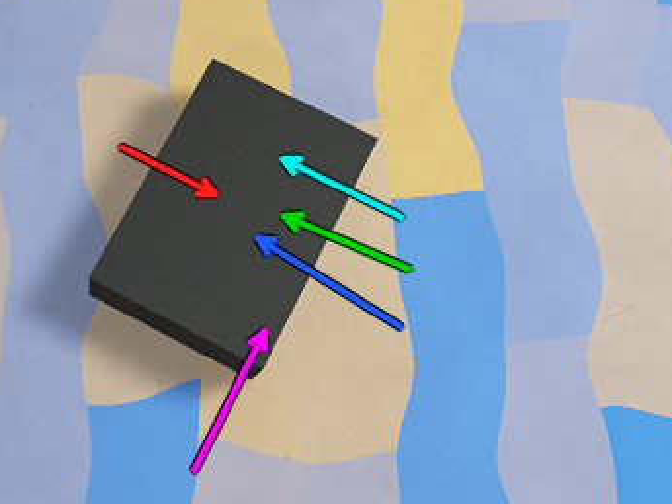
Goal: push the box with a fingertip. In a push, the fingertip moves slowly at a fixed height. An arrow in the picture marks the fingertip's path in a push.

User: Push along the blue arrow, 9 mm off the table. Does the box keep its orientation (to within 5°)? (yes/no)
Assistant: yes
